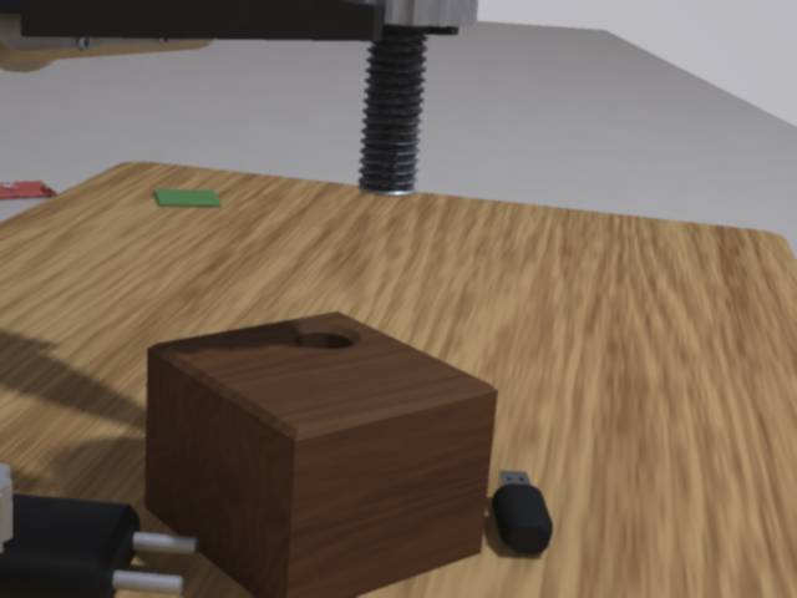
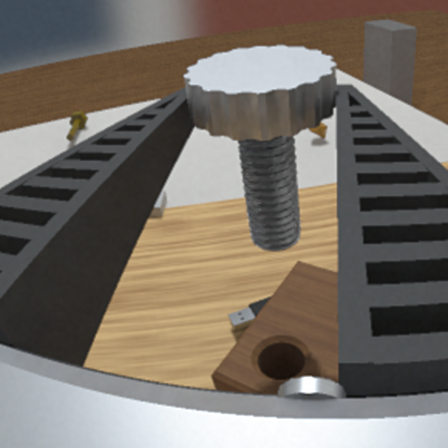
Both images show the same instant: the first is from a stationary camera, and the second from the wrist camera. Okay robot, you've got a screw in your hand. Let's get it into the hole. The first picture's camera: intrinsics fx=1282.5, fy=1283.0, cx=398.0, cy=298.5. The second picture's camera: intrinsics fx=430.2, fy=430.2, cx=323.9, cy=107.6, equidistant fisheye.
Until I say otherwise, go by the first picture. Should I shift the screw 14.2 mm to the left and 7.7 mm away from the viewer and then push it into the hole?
Yes. It's already straight, so go ahead.
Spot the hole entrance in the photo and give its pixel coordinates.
(323, 335)
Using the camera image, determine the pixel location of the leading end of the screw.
(387, 191)
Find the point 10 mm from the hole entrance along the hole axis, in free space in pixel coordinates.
(325, 301)
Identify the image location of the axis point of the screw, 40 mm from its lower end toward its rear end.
(398, 33)
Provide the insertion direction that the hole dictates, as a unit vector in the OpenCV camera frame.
[-0.07, 0.95, 0.30]
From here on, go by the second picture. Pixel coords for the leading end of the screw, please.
(276, 236)
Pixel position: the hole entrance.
(280, 357)
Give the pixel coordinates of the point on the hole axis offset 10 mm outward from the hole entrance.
(278, 341)
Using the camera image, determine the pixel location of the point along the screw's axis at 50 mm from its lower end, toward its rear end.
(261, 84)
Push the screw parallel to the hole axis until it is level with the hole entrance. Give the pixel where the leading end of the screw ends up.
(284, 323)
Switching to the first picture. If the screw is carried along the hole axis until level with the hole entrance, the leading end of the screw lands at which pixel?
(375, 348)
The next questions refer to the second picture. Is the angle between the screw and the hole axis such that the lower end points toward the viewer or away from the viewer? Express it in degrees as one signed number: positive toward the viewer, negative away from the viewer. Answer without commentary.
-0.5
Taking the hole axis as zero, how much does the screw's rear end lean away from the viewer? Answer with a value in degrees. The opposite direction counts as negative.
-0.5
